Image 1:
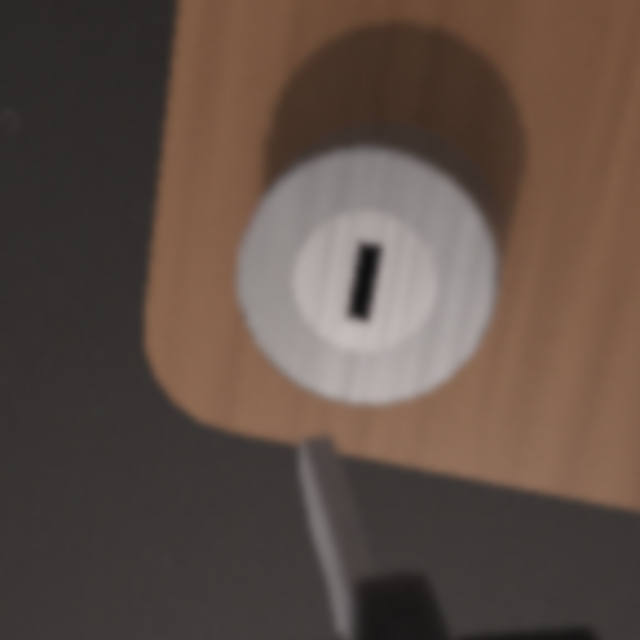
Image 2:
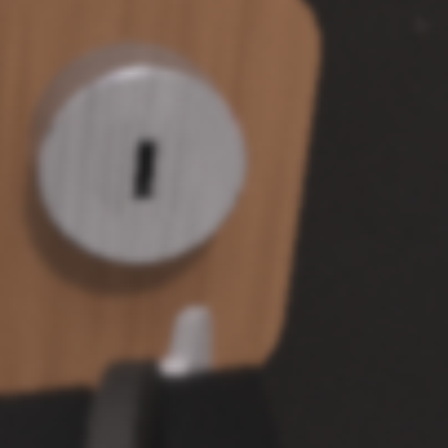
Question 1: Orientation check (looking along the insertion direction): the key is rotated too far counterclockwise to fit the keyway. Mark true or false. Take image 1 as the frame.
True
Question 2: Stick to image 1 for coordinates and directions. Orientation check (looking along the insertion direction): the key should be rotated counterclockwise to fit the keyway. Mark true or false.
False
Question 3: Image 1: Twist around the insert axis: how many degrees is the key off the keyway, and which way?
13°, counterclockwise
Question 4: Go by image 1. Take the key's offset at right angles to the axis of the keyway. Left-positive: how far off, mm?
-2.0 mm
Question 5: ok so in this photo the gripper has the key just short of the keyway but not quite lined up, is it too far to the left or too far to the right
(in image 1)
too far to the right
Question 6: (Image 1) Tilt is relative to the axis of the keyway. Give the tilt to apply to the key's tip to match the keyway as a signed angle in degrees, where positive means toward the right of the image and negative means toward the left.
+17°
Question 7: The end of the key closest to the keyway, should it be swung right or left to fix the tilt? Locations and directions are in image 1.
It should be swung right.
